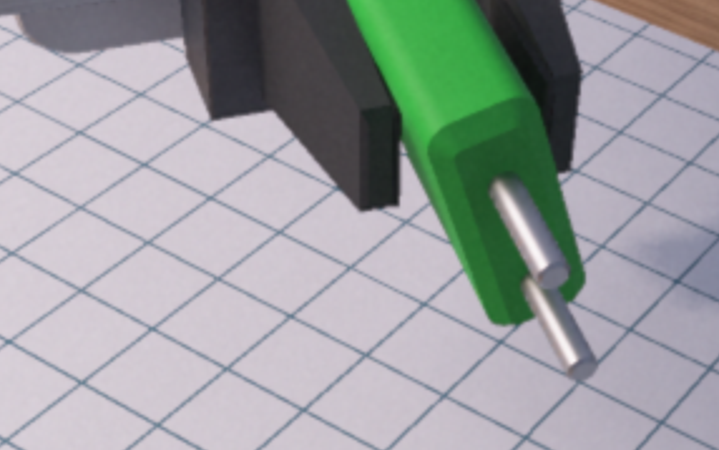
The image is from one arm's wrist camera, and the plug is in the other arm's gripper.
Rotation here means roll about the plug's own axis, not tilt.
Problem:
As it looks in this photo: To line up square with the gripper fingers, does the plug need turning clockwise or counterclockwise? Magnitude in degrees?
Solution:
17° clockwise
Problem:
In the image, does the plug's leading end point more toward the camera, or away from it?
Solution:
Toward
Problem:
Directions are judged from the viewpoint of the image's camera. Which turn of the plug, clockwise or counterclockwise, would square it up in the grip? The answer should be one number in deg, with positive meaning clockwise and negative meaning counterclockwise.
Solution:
17
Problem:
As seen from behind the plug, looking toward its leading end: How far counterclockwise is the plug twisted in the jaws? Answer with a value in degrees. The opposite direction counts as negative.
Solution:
-17
